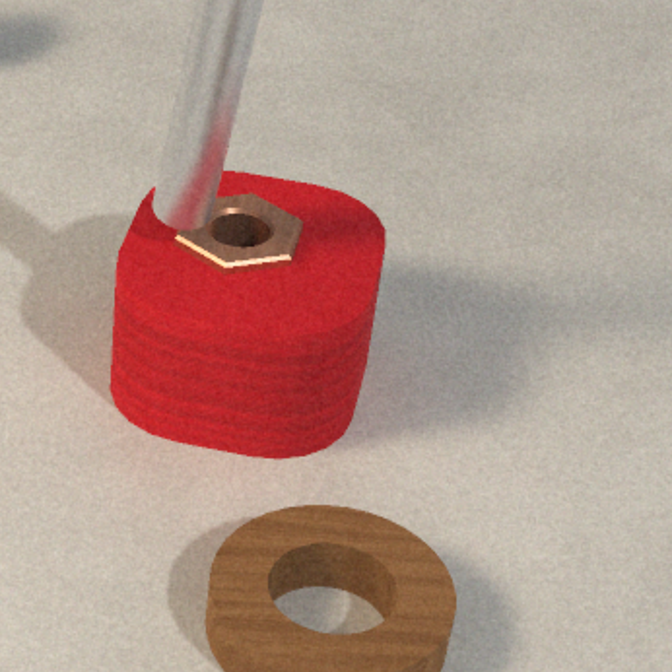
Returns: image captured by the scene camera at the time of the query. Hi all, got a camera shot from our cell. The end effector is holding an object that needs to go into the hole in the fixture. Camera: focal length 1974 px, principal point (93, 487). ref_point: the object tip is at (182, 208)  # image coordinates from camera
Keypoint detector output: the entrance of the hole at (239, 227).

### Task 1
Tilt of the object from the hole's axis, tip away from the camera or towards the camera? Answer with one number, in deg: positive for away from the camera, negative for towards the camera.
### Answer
11
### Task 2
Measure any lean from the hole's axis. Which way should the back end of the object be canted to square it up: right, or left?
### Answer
It should be canted left.
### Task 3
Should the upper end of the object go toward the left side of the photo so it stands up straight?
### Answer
Yes
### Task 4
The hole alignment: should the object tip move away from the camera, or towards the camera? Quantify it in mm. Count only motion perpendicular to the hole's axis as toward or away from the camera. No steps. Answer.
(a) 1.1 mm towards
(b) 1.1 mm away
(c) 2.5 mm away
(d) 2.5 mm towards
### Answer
c
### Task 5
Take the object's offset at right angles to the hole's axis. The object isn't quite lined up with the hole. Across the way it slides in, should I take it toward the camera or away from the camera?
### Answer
away
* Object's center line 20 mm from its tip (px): (209, 86)
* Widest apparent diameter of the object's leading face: 60 px
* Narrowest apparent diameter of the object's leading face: 42 px
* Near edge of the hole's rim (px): (238, 244)
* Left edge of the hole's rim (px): (209, 224)
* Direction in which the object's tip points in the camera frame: [-0.13, 0.60, 0.79]
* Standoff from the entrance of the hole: 3.8 mm
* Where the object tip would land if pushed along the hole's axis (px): (180, 233)
